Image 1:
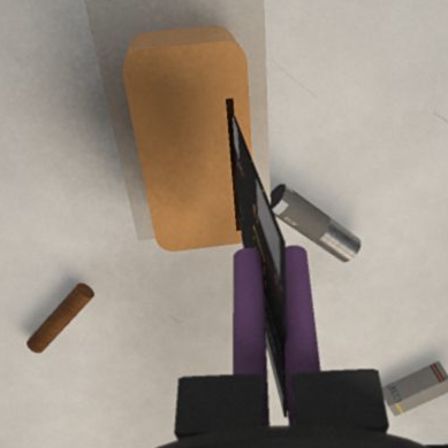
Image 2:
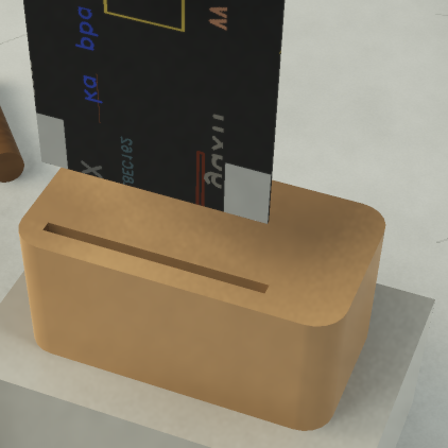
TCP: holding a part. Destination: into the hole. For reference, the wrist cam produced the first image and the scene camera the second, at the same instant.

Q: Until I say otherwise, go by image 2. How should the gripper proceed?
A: It's lined up and straight, so push it straight in.
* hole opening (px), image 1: [234, 170]
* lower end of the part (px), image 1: [239, 189]
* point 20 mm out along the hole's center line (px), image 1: [241, 191]
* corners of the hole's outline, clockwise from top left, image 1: [225, 98], [233, 97], [242, 230], [236, 231]
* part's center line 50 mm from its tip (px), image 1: [260, 260]
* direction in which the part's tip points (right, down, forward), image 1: [-0.12, -0.59, 0.80]
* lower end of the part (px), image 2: [152, 191]
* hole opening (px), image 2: [153, 257]
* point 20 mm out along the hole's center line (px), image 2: [151, 189]
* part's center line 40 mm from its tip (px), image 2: [148, 29]
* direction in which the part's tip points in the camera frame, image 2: [-0.01, 0.64, 0.77]
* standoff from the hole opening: 0.0189 m
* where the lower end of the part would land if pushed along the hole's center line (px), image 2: [154, 255]
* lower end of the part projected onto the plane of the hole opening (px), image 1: [233, 170]

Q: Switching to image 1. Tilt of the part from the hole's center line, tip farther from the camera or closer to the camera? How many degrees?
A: 0°
